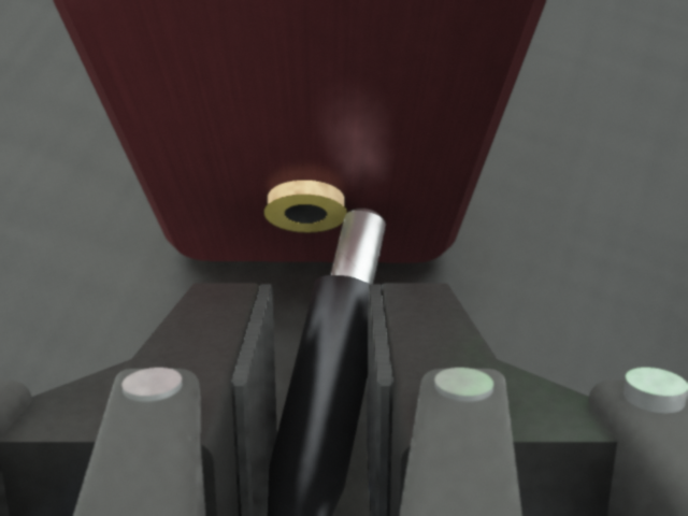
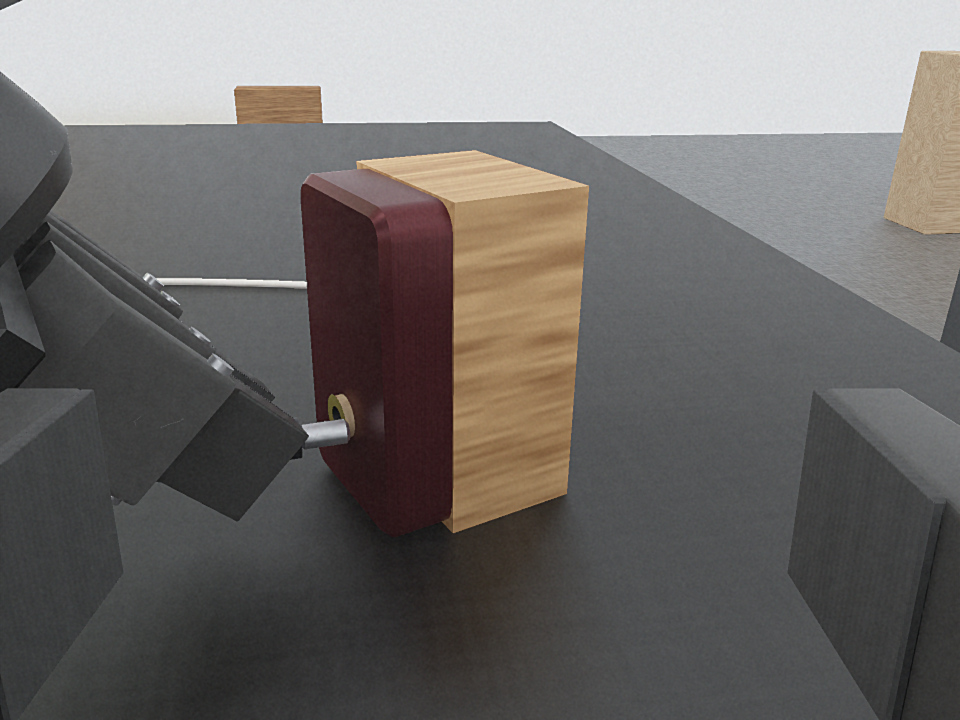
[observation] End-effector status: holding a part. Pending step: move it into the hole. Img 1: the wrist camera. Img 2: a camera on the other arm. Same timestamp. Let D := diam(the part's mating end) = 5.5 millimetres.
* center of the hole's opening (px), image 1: [305, 213]
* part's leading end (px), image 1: [366, 215]
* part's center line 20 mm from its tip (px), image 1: [334, 357]
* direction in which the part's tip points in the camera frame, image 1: [0.21, -0.89, 0.40]
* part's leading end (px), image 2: [348, 430]
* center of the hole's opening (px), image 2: [337, 417]
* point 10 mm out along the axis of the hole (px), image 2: [295, 428]
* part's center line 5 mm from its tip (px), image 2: [326, 433]
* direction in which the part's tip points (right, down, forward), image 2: [0.94, -0.12, 0.31]
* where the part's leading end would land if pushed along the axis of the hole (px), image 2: [350, 430]
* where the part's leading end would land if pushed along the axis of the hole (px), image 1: [366, 212]
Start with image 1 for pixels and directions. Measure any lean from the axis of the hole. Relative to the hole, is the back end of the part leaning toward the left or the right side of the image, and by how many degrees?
Toward the left side, 12 degrees
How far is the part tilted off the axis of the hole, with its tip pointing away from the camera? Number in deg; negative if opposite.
0
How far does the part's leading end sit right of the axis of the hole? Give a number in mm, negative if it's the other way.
8.1
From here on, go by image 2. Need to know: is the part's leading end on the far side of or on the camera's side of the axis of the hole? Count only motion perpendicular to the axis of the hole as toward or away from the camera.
camera's side
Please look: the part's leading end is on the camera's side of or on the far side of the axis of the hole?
camera's side
